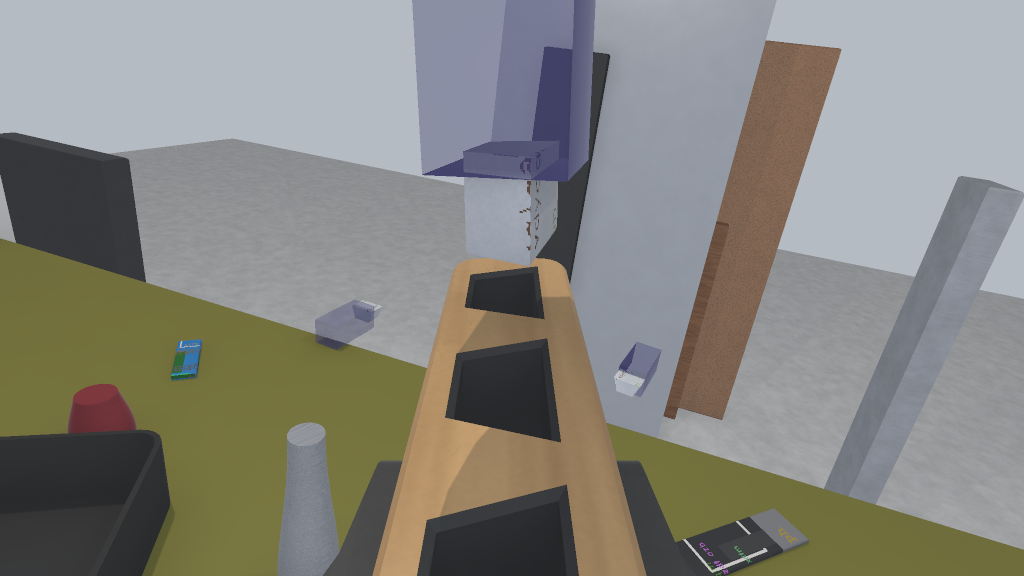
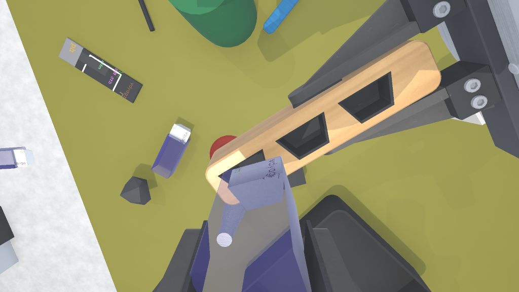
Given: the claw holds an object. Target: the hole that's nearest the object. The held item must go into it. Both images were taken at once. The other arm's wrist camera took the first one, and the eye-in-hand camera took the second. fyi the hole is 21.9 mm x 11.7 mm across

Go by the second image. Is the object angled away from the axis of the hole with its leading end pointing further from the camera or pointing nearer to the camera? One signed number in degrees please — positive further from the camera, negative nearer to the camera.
-1.3
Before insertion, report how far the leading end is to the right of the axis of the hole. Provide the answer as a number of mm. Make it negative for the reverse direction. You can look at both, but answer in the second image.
5.6
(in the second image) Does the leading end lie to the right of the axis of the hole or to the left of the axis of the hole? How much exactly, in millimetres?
right, 5.6 mm
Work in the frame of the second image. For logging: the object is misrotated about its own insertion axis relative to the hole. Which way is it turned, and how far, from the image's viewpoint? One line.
clockwise 15.2 degrees
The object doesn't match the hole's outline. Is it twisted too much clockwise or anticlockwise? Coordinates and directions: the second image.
clockwise
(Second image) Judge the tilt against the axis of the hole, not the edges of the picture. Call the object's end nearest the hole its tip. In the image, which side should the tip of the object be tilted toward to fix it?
Left
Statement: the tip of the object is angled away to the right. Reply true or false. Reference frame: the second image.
true
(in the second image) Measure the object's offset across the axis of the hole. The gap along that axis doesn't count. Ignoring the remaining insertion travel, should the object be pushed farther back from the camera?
Yes.
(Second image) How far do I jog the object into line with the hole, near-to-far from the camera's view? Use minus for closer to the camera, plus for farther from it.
+5.5 mm
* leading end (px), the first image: (511, 244)
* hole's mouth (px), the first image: (504, 289)
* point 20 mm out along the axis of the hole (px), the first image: (503, 182)
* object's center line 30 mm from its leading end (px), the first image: (511, 46)
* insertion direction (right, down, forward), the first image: [0.00, 0.93, 0.37]
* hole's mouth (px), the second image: (247, 174)
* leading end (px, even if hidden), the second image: (260, 173)
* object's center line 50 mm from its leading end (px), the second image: (257, 265)
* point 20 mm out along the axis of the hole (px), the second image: (246, 196)
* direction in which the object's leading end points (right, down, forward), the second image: [0.03, -0.33, 0.95]
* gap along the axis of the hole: 11.4 mm
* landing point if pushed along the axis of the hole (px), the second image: (260, 163)
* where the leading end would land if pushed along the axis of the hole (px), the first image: (511, 307)
